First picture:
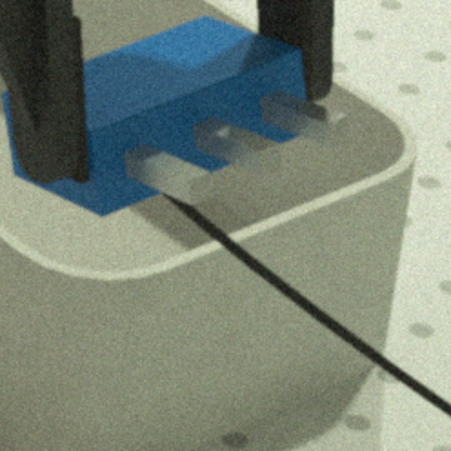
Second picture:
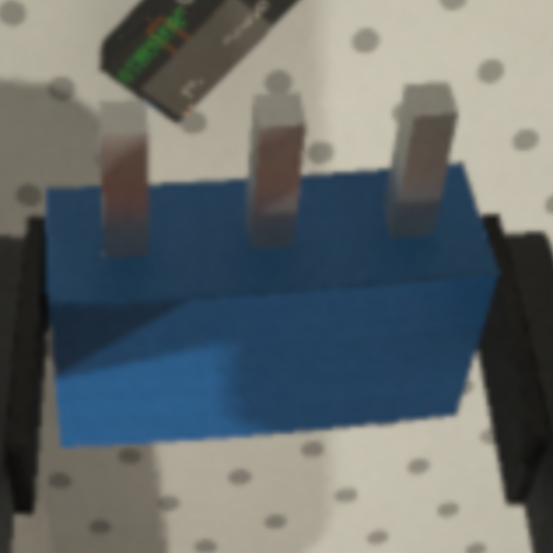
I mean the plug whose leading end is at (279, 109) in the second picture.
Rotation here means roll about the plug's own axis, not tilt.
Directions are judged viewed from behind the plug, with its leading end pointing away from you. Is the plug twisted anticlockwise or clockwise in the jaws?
clockwise
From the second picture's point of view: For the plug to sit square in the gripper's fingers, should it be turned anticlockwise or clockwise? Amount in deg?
4.7° clockwise
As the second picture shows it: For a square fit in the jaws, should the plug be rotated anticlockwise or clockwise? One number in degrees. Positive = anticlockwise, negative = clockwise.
-4.7
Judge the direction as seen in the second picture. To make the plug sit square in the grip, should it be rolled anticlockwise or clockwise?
clockwise
